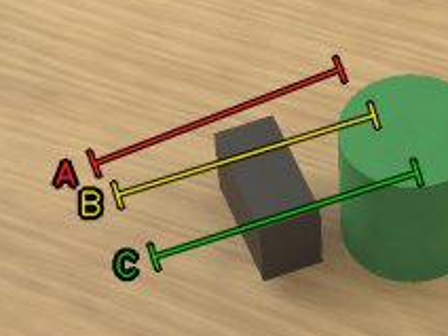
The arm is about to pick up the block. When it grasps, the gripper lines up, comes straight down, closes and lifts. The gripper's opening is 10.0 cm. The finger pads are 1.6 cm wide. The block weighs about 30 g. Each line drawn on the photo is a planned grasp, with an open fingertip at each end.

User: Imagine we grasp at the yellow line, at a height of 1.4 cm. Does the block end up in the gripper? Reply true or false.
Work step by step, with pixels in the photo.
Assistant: Open fingertips: (117, 195) and (373, 115)
Way in: clear.
The fingers overlap it by 1.7 cm from their tips.
Width at the pads: 2.2 cm
Once gripped, the pads press on it head-on.
Weight: about 30 g
Center of mass: (268, 197), 2.1 cm horizontally from the middle of where it's gripped
The pads can hold that.
Answer: true
